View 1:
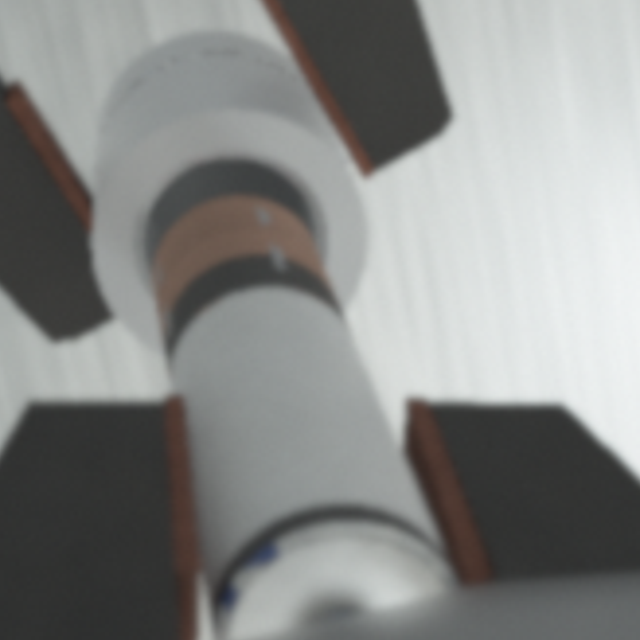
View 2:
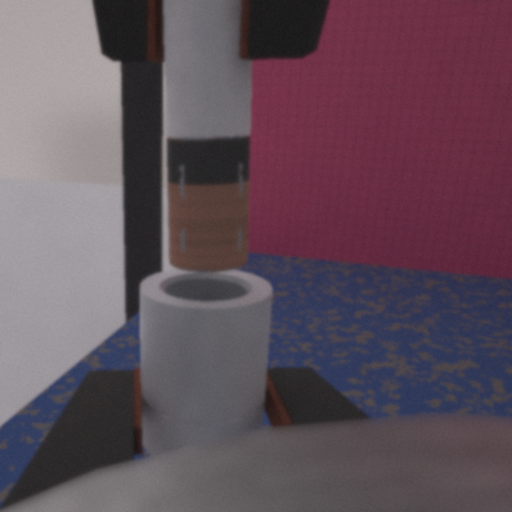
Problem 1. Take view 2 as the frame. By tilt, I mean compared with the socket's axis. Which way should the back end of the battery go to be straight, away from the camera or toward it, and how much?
Toward the camera, 2 degrees.
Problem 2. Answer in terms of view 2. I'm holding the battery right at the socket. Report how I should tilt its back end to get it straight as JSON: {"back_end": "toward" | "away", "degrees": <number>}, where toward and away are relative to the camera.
{"back_end": "toward", "degrees": 2}
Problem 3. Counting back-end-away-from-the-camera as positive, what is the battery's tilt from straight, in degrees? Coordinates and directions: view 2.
2 degrees
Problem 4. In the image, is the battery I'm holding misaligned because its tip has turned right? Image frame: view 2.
Yes
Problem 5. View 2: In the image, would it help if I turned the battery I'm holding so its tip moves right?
No
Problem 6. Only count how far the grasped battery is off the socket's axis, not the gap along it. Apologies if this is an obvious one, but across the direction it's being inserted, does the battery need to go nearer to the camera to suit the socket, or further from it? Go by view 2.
nearer
